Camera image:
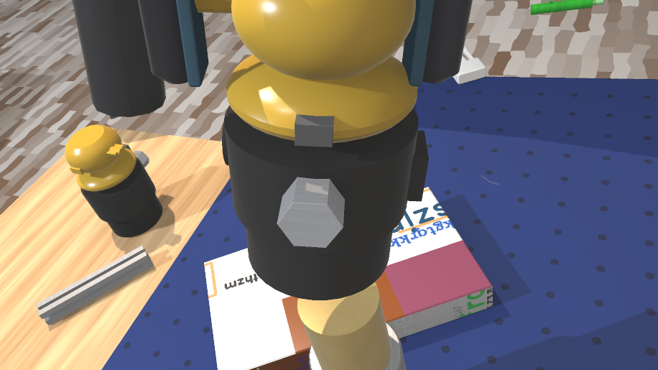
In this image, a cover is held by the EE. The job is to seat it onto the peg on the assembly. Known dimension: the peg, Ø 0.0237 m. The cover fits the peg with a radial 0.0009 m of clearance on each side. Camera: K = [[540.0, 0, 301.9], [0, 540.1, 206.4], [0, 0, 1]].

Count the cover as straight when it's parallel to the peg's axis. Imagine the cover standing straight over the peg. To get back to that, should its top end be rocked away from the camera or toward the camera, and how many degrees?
Toward the camera, 2.9 degrees.
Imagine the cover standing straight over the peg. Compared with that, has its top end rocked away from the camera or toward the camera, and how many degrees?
Away from the camera, 2.9 degrees.
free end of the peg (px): (337, 299)
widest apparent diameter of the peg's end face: 83 px
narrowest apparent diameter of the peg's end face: 67 px
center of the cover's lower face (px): (318, 247)
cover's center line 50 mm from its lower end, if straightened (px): (262, 73)
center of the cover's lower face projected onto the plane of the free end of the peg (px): (337, 306)
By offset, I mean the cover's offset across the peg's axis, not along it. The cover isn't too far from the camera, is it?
No, it isn't.
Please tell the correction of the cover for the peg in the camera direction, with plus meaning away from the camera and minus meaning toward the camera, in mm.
+2.5 mm
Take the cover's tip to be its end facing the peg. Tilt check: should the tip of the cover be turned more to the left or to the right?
right
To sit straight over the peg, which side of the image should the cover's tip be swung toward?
Right
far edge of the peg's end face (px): (327, 268)
